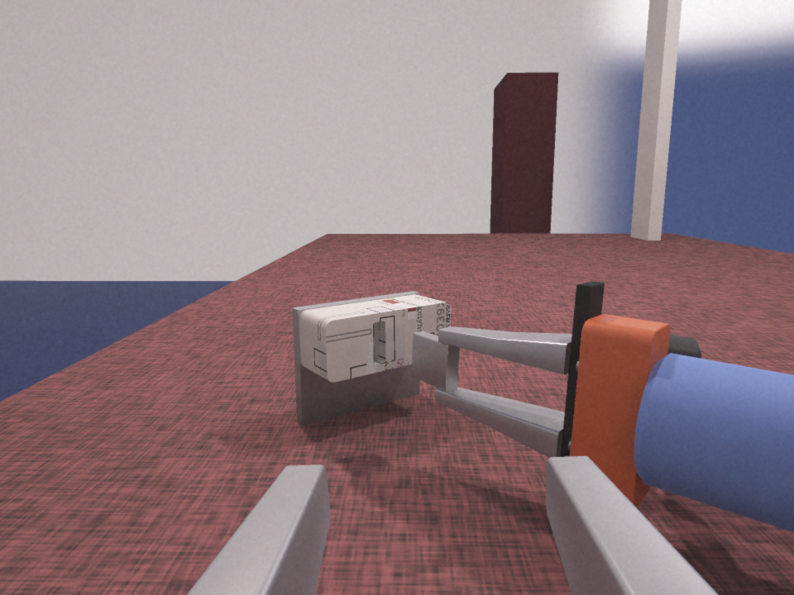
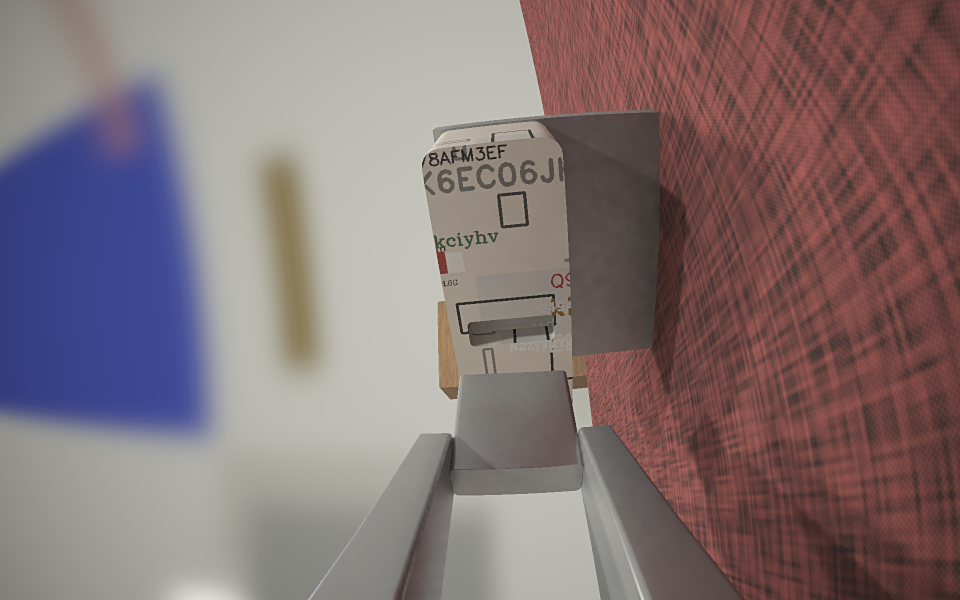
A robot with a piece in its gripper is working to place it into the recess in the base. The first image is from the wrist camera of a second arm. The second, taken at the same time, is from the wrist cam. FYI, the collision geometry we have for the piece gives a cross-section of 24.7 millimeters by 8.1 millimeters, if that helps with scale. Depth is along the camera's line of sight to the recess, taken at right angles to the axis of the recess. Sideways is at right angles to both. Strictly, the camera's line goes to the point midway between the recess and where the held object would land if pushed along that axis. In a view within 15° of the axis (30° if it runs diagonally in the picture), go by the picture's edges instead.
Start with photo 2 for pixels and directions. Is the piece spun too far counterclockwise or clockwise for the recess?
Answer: Clockwise
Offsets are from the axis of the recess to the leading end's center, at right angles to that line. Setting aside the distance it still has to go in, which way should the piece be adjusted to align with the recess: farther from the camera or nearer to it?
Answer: Farther
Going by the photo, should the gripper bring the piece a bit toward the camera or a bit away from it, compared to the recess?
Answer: A bit away from the camera, 4.5 mm.
